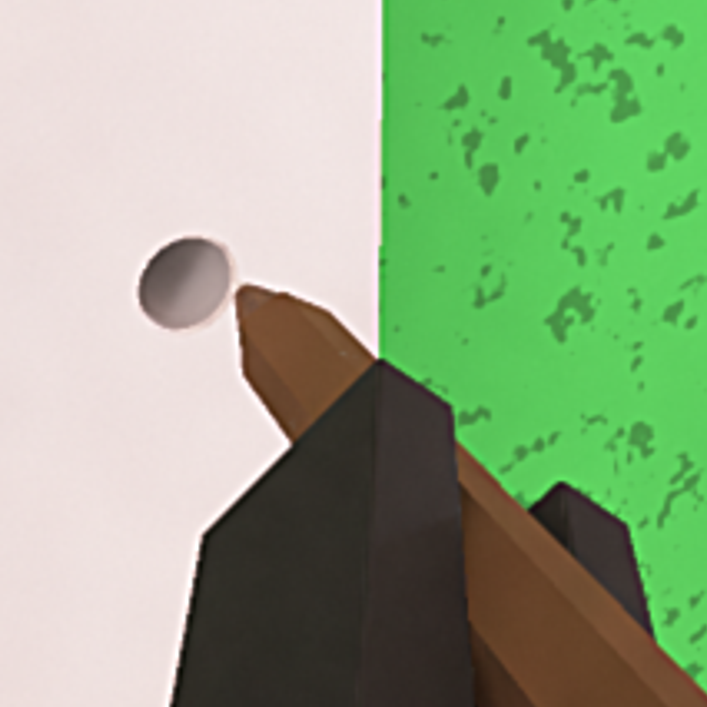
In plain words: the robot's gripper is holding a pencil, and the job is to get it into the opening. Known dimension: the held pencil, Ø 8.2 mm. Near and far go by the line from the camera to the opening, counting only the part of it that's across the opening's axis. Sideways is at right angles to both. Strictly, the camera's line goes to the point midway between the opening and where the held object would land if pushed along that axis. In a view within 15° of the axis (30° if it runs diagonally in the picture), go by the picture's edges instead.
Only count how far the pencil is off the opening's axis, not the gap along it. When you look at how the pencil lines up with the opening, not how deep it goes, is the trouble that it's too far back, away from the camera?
No
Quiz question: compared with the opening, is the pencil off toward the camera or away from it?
Toward it
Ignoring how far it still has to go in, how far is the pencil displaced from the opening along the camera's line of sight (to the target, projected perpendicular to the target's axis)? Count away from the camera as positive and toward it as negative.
-6 mm
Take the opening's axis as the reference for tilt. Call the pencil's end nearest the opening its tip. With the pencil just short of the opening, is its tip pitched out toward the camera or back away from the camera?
Back away from the camera
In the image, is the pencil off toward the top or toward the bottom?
Top
